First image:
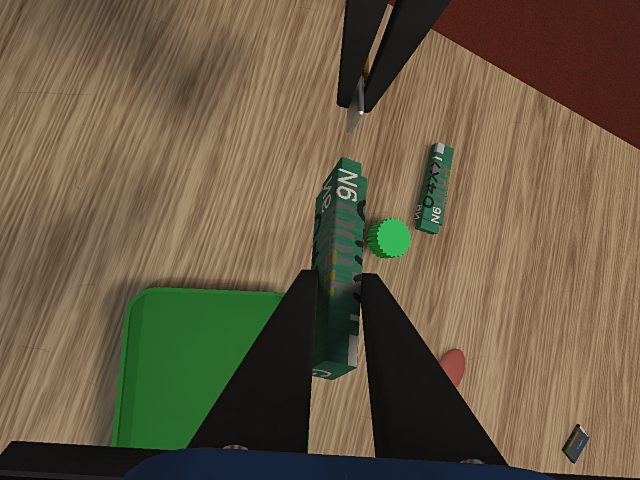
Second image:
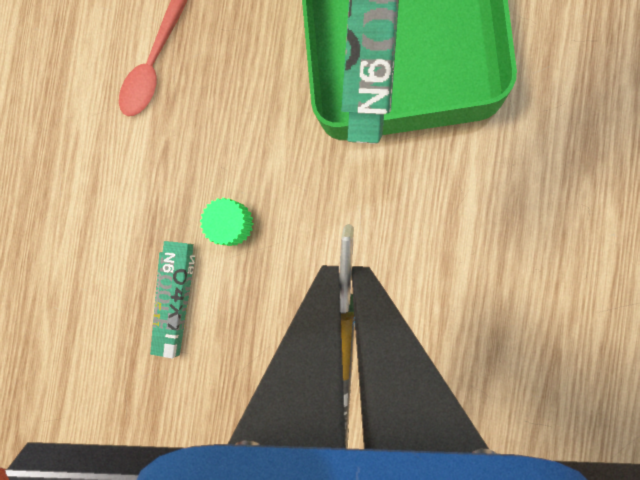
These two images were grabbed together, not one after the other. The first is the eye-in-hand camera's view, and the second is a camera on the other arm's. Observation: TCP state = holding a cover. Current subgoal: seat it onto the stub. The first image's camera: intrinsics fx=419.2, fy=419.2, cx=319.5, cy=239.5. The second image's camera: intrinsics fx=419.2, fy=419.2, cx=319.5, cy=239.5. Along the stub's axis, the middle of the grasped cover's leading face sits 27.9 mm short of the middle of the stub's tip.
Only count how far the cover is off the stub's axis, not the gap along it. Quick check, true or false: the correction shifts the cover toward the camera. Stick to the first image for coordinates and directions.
True

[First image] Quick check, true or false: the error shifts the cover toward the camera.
False

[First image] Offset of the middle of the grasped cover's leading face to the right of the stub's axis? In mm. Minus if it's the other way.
-4.8

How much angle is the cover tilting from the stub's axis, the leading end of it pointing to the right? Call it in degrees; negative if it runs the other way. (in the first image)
1

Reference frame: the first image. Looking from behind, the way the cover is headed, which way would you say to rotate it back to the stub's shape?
Counterclockwise.

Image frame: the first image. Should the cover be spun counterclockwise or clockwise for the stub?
Counterclockwise

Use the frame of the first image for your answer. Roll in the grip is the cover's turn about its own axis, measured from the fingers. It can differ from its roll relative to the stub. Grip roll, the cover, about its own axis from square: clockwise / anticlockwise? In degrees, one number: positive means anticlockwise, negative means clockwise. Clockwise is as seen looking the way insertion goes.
-22

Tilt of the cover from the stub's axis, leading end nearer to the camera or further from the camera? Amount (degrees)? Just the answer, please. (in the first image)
1° nearer
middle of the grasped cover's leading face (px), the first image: (341, 174)
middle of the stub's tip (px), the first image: (354, 124)
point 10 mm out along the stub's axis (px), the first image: (354, 140)
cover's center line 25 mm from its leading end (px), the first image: (338, 224)
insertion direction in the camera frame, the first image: [0.06, -0.82, 0.56]
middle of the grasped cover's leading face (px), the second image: (365, 138)
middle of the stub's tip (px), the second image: (348, 230)
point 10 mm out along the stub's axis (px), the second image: (349, 199)
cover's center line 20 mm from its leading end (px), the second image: (371, 66)
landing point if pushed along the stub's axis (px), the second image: (360, 227)
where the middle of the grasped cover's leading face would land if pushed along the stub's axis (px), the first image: (343, 127)

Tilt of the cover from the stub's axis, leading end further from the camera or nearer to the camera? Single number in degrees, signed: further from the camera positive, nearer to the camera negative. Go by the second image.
-1
